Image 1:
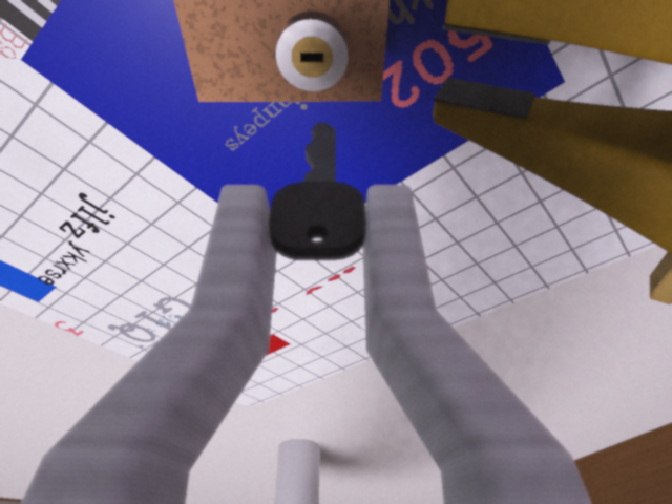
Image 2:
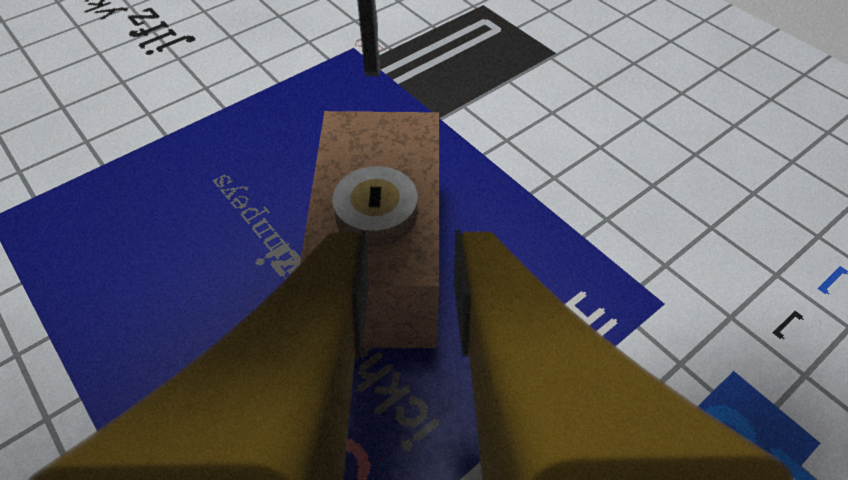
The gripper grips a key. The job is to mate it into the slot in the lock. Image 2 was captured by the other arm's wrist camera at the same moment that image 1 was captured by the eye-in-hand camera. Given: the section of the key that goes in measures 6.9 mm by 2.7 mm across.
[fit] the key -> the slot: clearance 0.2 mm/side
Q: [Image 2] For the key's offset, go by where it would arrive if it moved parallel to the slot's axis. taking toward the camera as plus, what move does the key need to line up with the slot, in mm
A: -4 mm

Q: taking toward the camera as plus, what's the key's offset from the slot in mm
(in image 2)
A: +4 mm

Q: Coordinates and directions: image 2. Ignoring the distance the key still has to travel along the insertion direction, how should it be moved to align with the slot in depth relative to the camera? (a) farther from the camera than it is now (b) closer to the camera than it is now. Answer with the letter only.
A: a

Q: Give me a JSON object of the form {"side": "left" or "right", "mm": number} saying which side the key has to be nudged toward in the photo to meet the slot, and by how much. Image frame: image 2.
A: {"side": "left", "mm": 2}

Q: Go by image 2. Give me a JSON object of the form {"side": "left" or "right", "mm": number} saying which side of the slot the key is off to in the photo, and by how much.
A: {"side": "right", "mm": 2}

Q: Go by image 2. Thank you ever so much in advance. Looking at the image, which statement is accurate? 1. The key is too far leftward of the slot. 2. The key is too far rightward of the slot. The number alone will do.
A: 2
